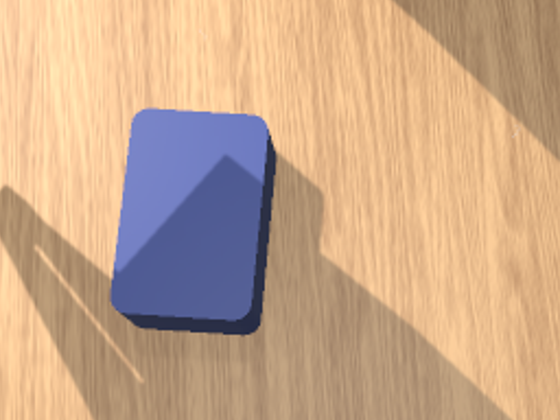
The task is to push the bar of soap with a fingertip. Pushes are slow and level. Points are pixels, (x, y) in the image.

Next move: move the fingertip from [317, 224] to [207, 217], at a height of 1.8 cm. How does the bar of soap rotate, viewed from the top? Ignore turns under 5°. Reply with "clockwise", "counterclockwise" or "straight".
straight
